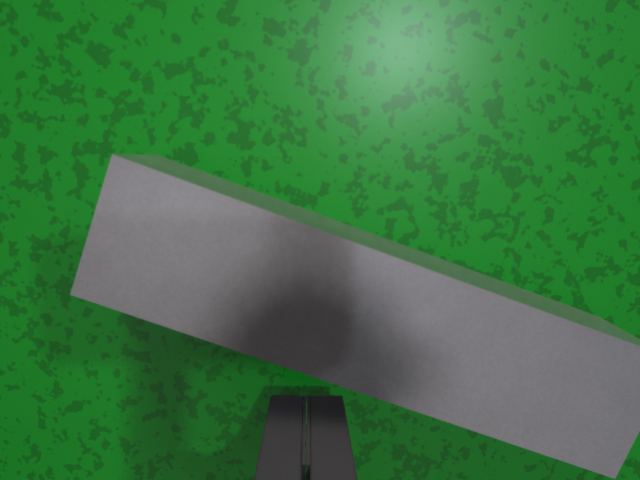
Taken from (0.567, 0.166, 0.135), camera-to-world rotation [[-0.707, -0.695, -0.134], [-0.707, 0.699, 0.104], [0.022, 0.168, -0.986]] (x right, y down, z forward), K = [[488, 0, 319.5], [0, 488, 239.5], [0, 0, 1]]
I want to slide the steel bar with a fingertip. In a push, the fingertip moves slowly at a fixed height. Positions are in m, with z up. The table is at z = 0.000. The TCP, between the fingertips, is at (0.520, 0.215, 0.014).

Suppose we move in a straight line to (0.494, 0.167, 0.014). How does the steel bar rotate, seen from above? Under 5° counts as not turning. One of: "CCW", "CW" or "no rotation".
CCW

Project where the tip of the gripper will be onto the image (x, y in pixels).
(503, 354)

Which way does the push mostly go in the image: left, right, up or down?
right

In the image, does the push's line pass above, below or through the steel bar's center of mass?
Below it

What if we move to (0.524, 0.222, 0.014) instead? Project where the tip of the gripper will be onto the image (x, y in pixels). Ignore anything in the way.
(277, 419)

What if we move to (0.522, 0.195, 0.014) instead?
(353, 357)

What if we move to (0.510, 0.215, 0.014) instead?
(332, 437)
